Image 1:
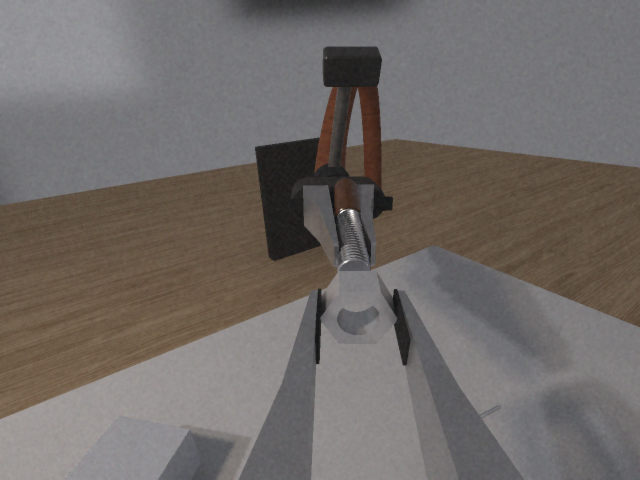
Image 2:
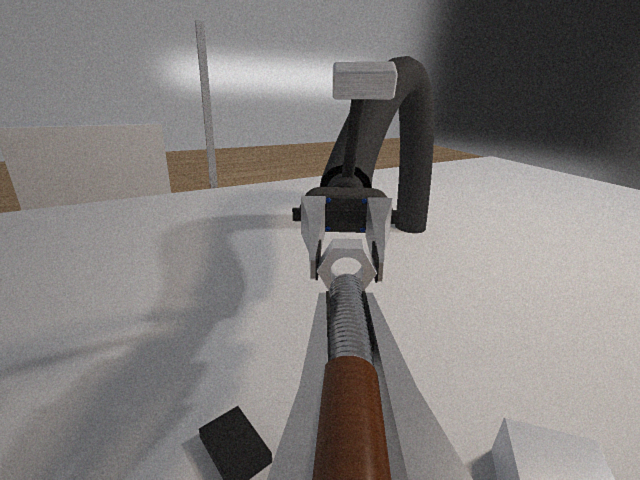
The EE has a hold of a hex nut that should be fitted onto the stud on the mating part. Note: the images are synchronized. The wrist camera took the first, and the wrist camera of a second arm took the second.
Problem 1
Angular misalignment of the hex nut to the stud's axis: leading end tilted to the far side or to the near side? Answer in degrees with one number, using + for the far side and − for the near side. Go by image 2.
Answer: 0
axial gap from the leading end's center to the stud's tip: 20.4 mm
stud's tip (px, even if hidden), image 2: (347, 288)
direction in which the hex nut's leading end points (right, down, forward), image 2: [-0.06, 0.34, -0.94]
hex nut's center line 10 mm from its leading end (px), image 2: (346, 265)
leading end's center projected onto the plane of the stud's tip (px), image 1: (354, 273)
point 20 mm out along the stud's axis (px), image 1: (356, 296)
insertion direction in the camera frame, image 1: [0.03, -0.49, 0.87]
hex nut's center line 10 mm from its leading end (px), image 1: (357, 309)
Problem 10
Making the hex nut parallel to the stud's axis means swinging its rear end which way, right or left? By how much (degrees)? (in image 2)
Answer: 0 deg
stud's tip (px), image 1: (354, 273)
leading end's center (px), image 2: (346, 272)
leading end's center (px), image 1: (356, 296)
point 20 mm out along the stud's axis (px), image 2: (346, 273)
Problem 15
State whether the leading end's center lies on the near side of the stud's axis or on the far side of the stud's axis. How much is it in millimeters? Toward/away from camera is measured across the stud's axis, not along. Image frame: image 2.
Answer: 0.0 mm
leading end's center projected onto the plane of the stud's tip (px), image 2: (347, 288)
